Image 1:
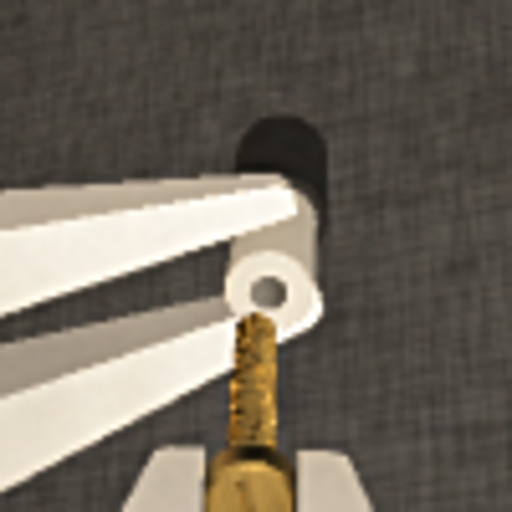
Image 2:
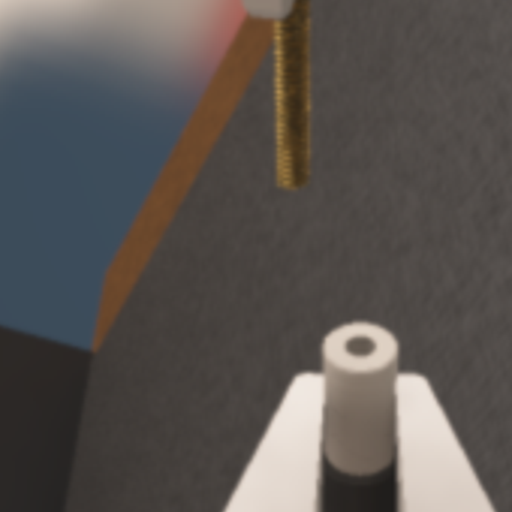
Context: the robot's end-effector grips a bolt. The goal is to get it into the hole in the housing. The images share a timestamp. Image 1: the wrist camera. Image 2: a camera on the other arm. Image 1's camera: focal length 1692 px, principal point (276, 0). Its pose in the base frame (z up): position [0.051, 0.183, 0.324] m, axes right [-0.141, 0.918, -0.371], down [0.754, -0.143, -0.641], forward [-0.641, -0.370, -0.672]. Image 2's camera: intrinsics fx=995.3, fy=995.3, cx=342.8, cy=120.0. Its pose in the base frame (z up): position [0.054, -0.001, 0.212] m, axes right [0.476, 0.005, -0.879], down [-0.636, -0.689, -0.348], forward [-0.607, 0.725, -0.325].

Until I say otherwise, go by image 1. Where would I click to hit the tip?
(255, 330)

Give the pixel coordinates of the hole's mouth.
(268, 293)

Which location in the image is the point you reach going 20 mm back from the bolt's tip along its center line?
(252, 424)

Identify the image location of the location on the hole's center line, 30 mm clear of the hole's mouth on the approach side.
(256, 411)

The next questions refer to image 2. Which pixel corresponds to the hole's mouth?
(360, 346)

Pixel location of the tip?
(293, 181)

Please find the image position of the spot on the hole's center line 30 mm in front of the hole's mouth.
(361, 188)

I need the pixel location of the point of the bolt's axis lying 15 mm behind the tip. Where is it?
(292, 90)

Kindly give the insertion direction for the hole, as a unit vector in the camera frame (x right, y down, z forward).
[0.01, 0.88, 0.47]

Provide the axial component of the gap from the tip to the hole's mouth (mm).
30

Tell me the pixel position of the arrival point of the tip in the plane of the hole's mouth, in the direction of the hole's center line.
(298, 335)

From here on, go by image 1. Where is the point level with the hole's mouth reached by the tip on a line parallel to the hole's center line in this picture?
(267, 222)

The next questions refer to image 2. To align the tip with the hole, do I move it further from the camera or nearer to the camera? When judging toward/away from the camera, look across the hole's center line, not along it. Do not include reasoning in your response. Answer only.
nearer

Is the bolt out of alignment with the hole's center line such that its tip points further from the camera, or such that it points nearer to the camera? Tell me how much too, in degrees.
2 deg nearer
